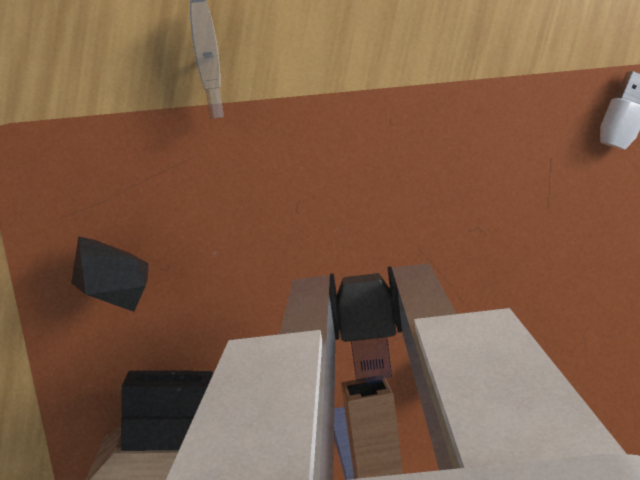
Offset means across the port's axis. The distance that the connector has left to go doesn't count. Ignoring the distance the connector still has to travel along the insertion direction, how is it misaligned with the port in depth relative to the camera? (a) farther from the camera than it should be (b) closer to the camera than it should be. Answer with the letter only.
a
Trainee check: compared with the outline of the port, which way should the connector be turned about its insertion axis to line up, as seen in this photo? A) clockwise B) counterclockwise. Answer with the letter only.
B
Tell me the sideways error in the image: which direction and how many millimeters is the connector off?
Right, 2.8 mm
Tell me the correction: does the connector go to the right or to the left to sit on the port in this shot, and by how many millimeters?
To the left, 2.8 millimeters
